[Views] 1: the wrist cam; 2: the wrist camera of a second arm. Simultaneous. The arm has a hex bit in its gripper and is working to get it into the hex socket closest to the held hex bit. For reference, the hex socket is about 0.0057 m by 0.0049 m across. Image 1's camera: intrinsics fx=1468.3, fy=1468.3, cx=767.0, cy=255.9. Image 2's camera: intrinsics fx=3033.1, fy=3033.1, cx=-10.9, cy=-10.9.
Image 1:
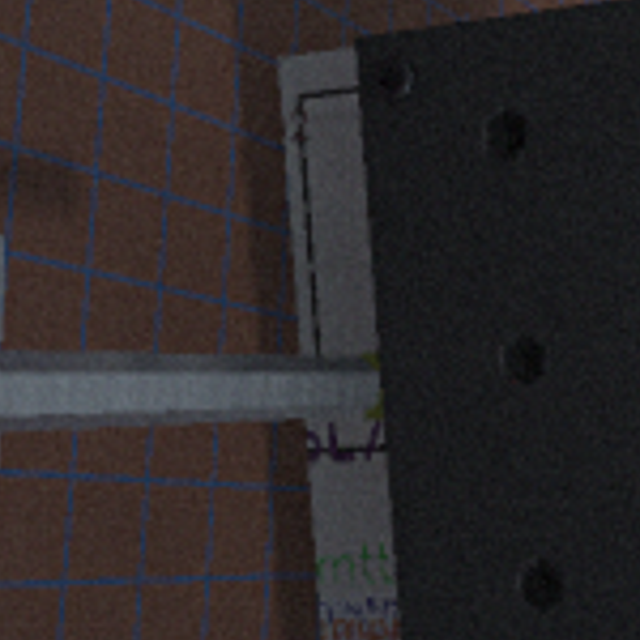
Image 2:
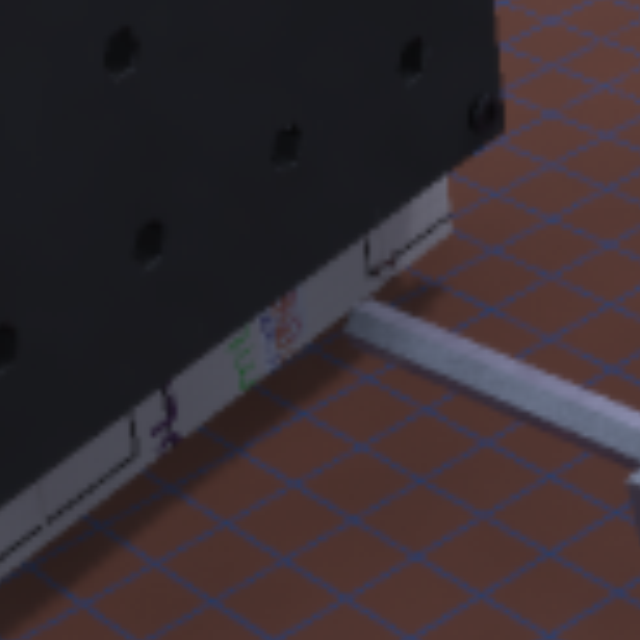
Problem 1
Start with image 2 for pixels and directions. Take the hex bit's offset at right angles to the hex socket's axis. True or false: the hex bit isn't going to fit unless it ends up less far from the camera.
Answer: True

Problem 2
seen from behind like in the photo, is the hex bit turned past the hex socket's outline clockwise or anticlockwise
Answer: clockwise

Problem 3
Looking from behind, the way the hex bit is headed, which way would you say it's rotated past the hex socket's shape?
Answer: Clockwise.

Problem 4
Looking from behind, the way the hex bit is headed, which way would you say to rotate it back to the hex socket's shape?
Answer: Counterclockwise.

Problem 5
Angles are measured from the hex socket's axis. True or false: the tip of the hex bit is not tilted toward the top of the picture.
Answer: False

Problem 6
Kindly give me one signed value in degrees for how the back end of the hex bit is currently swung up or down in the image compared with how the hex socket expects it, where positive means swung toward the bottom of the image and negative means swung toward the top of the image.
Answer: +4°

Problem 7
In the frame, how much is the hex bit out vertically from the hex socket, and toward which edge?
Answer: 1.0 mm, toward the bottom edge

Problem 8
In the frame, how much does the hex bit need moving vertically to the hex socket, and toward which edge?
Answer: 1.0 mm, toward the top edge

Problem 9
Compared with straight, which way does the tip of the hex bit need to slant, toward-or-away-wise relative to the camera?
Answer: Toward the camera

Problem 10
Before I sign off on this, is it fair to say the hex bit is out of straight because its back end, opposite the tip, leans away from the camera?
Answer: No

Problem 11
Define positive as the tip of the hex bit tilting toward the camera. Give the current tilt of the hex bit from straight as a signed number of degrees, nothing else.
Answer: -3
